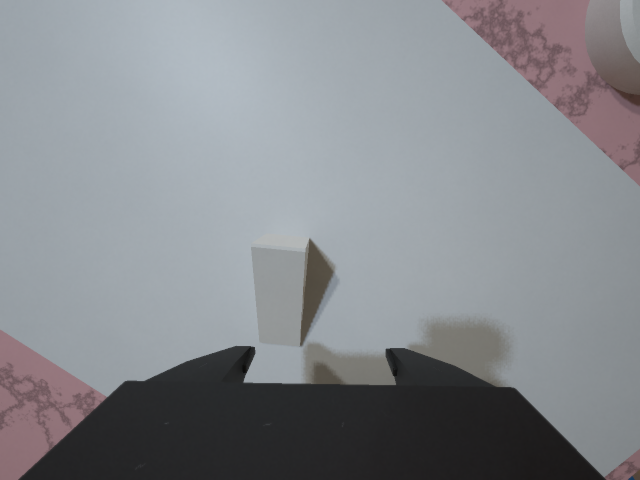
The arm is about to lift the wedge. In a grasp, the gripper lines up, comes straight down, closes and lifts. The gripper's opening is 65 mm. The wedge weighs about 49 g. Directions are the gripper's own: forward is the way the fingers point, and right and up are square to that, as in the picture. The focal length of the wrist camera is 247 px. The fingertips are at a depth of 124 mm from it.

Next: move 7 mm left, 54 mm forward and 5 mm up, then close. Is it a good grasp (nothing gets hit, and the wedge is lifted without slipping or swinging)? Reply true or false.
false
